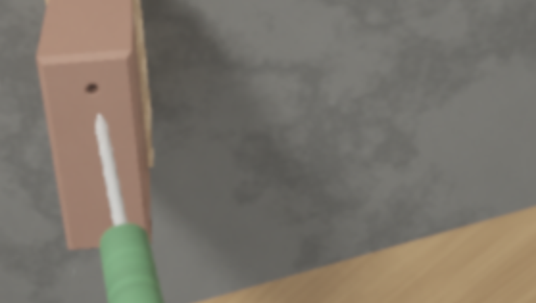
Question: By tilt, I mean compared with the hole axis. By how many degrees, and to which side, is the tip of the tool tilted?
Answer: 8° to the left

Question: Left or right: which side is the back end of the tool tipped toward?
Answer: Right

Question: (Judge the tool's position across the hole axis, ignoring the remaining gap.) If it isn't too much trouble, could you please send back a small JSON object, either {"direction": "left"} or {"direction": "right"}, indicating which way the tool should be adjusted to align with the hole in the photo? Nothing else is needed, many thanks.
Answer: {"direction": "left"}

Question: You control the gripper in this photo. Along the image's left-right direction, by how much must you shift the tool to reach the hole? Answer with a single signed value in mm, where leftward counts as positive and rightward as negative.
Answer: +2.0 mm

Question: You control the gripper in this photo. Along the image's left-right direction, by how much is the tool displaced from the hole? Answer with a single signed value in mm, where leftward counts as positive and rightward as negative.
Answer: -2.0 mm
